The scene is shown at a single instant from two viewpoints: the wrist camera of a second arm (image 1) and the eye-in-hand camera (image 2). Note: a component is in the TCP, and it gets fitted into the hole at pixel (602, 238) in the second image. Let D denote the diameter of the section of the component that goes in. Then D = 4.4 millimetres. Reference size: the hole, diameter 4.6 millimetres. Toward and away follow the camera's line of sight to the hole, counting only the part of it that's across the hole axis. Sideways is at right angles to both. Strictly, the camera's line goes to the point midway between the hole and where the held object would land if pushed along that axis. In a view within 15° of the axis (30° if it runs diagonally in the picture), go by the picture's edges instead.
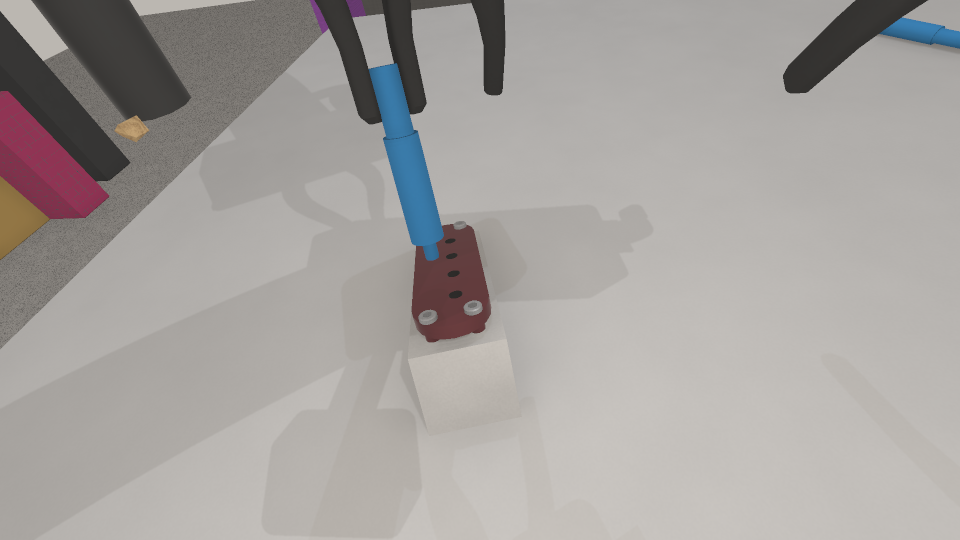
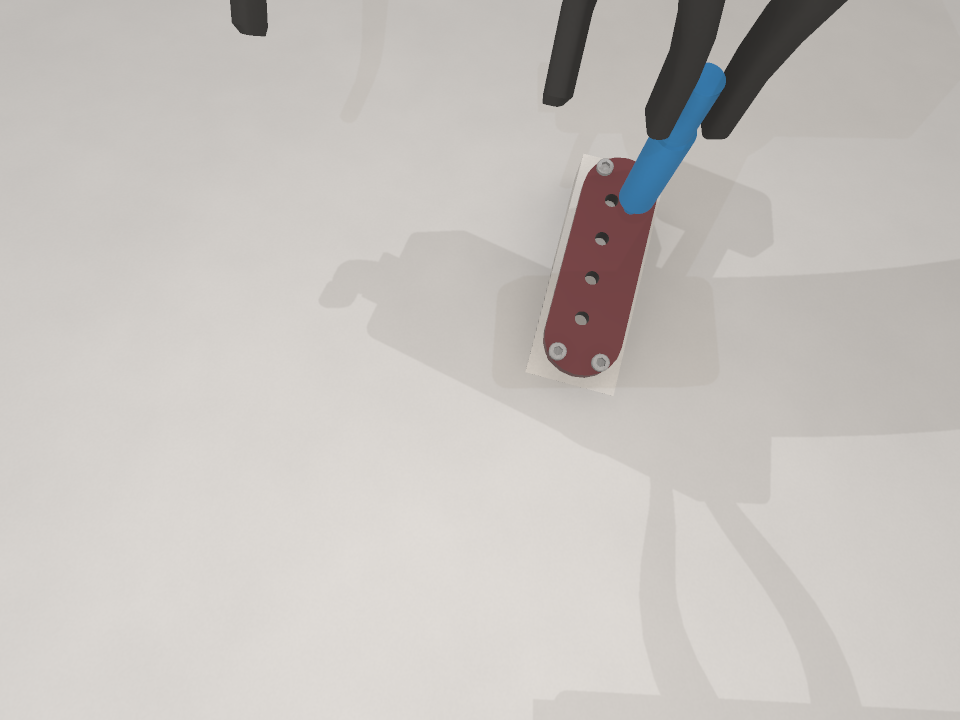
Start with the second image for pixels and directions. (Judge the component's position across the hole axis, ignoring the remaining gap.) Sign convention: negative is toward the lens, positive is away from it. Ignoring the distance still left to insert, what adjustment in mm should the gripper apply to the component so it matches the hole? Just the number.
-7.7
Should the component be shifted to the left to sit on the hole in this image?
Yes
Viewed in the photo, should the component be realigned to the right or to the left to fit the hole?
Left
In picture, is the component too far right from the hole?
Yes
